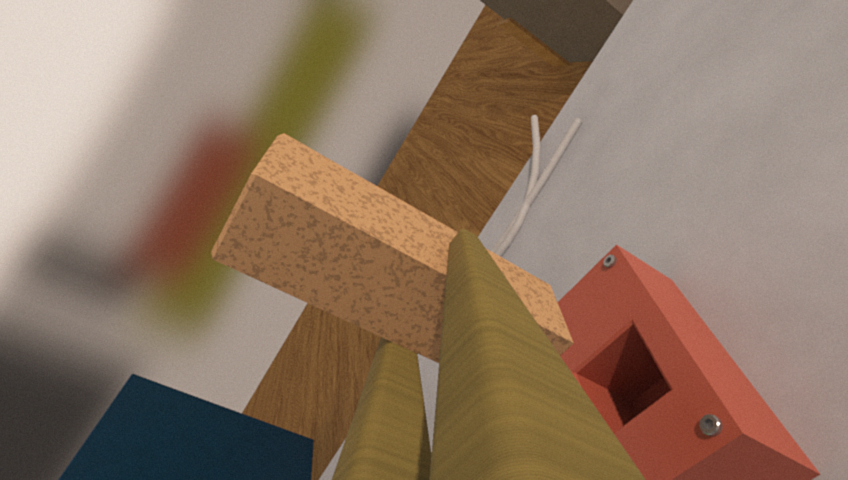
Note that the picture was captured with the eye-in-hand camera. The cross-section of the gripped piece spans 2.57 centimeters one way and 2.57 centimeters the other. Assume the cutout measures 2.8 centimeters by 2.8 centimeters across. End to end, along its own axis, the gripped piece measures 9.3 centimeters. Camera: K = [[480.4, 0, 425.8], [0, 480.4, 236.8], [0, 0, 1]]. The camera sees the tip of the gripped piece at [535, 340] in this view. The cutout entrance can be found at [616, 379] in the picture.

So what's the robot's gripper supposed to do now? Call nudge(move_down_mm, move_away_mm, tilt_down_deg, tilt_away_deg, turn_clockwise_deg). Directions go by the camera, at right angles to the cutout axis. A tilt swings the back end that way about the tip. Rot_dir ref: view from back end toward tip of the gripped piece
nudge(-0.8, -0.8, 0, 0, 0)
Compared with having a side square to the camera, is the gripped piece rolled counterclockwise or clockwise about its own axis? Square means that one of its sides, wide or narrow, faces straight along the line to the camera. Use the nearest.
Clockwise
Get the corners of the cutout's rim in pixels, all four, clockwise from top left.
[574, 372], [631, 322], [668, 388], [599, 440]
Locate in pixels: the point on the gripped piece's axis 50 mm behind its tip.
[395, 268]
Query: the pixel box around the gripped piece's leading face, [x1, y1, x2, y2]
[505, 291, 572, 394]
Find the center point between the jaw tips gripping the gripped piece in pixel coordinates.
[429, 280]
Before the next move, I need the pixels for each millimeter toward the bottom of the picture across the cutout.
3.1
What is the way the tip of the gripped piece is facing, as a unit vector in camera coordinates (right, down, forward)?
[0.83, 0.46, 0.31]
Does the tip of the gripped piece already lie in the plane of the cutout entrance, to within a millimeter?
No
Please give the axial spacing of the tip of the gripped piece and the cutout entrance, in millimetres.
33.2 mm
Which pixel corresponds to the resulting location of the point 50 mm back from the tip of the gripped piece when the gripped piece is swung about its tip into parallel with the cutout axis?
[395, 268]
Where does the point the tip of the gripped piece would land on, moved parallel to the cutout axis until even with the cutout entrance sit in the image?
[613, 380]
